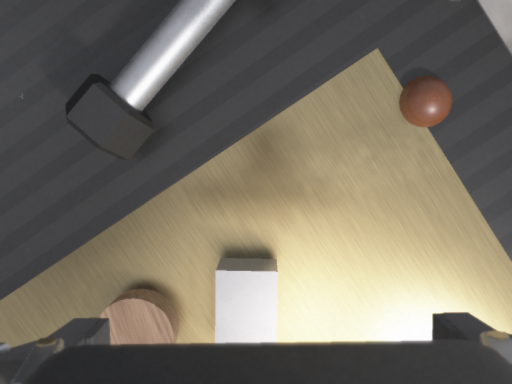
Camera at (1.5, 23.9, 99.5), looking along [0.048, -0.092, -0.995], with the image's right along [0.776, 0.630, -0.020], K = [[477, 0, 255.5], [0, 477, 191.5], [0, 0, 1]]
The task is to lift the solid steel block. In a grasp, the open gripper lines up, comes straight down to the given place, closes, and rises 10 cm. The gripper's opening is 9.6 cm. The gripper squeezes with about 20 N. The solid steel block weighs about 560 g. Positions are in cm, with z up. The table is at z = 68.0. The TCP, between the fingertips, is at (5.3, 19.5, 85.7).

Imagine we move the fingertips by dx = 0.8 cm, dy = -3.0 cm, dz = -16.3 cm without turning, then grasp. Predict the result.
It's held firmly, and lifts cleanly.

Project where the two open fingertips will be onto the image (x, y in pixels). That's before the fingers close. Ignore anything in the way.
(173, 277) and (321, 275)

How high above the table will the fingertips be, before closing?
1.4 cm

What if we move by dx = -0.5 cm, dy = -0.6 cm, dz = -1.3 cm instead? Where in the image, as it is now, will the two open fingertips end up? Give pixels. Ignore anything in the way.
(100, 326) and (392, 322)

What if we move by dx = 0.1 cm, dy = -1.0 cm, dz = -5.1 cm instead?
(137, 308) and (372, 304)

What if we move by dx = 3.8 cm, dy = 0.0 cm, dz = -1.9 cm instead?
(214, 383) and (496, 380)

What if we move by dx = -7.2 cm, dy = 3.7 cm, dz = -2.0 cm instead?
(26, 97) and (318, 89)
